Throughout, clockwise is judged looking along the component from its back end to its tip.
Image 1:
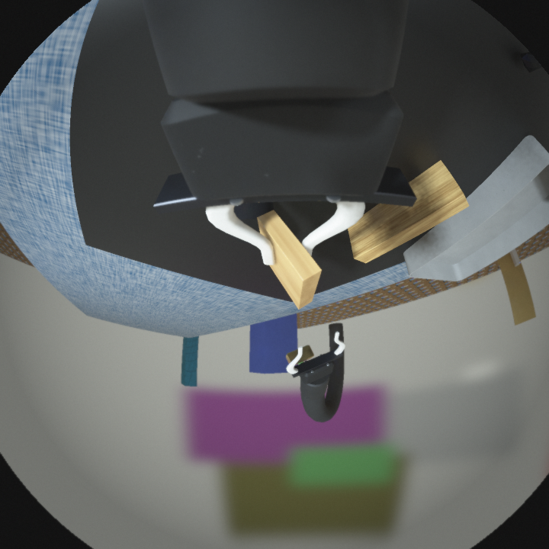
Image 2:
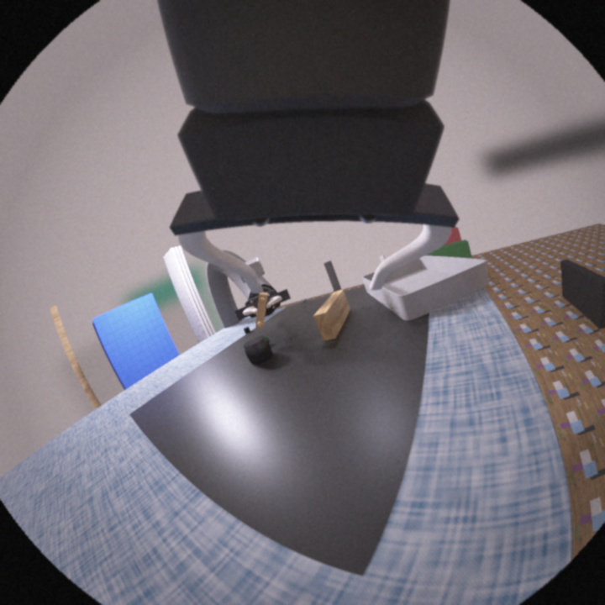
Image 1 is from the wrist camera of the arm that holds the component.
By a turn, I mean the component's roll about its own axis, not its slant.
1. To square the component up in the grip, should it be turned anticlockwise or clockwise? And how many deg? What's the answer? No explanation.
Clockwise, 30°
